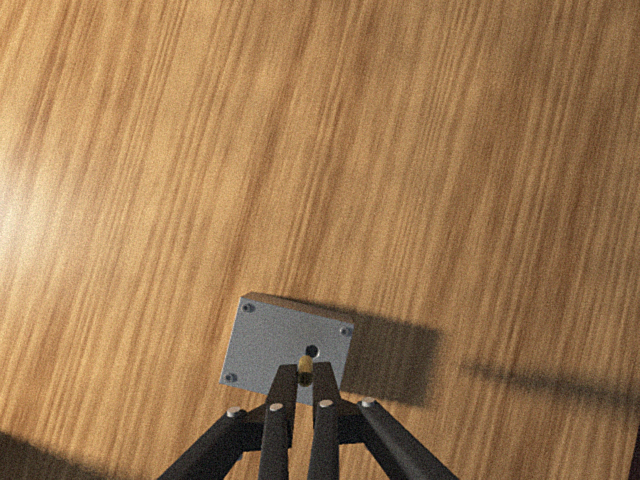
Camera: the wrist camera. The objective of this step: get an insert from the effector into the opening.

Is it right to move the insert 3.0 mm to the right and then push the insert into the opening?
Not yet. Tilt the insert's tail end 2° toward the top of the picture, pivoting on its tip. Then make that move, and slide it straight in.
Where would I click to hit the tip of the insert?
(305, 362)
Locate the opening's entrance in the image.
(312, 351)
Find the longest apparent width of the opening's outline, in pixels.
14 px
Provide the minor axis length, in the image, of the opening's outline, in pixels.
13 px
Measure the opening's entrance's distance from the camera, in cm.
22.5 cm
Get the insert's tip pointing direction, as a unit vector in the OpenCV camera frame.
[-0.02, 0.01, 1.00]
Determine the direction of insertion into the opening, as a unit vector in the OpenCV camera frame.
[-0.01, 0.05, 1.00]
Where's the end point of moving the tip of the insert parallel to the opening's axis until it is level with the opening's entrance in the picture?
(307, 351)
